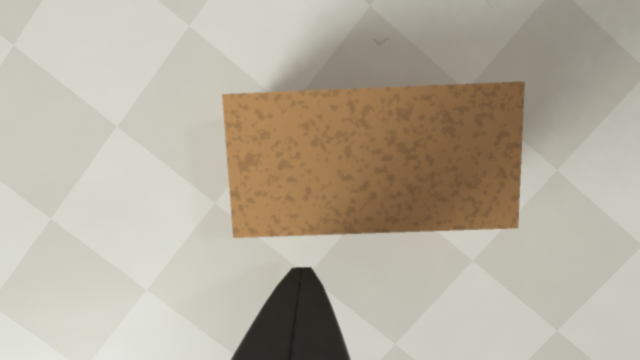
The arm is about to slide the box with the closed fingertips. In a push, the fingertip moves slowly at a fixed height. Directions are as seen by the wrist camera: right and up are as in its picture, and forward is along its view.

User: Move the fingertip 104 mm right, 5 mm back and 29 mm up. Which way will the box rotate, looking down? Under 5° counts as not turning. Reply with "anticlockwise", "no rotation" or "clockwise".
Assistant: no rotation
